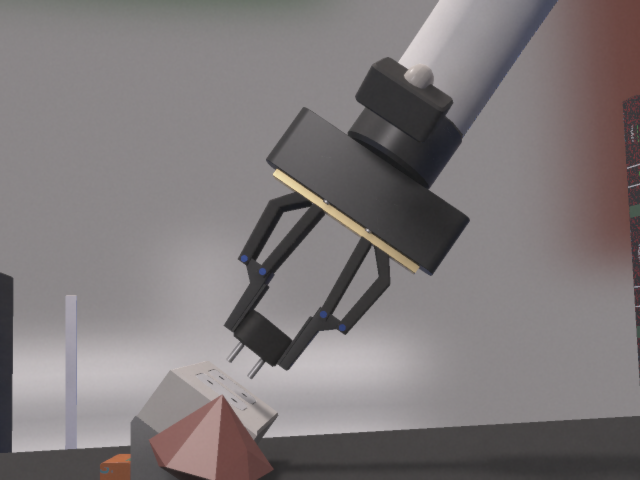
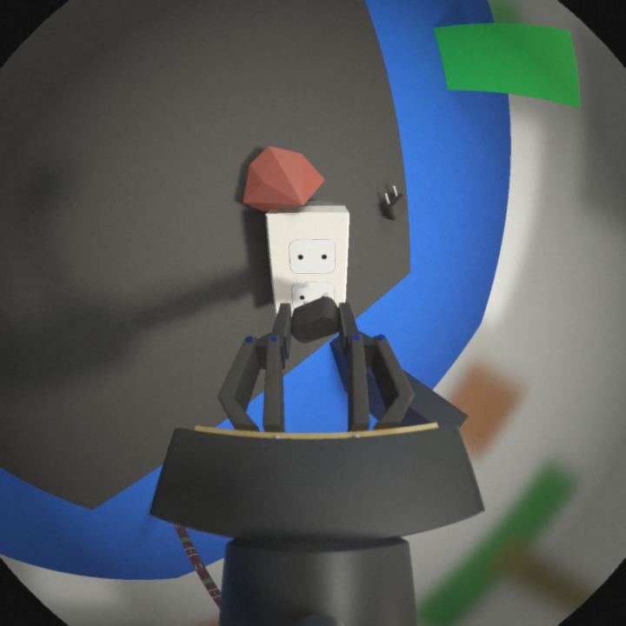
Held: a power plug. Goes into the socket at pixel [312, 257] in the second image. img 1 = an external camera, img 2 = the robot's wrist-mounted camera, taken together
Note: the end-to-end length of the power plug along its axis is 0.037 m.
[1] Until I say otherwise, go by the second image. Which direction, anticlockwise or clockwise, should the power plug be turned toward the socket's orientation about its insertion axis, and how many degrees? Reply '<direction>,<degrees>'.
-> clockwise,28
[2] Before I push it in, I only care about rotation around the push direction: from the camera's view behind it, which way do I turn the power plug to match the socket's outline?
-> Clockwise
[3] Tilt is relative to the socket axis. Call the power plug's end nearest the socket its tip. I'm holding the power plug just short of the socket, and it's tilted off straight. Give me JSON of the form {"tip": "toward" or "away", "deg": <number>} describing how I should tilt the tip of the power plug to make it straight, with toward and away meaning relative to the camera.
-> {"tip": "away", "deg": 8}
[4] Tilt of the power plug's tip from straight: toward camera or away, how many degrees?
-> Toward, 8°
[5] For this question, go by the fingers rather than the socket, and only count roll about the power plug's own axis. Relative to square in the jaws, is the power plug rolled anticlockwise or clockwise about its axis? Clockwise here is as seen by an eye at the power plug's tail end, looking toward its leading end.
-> anticlockwise
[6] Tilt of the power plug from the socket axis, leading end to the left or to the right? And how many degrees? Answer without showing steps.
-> right, 1 degree
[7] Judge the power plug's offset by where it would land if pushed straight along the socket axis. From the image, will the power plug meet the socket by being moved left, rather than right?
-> Yes
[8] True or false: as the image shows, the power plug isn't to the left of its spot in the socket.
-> True
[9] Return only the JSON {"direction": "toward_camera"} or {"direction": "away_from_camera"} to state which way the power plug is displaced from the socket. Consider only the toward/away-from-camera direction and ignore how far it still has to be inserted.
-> {"direction": "away_from_camera"}
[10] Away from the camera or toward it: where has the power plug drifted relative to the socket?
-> Away from it
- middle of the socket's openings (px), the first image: (222, 391)
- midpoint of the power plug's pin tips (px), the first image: (238, 369)
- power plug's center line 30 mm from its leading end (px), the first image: (266, 333)
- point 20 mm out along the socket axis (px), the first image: (241, 365)
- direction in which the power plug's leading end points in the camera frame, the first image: [-0.61, 0.77, -0.17]
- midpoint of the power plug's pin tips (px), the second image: (316, 298)
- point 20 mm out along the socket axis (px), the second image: (311, 266)
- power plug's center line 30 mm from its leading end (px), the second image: (314, 323)
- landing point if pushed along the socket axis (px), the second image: (316, 291)
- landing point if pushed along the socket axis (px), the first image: (227, 384)
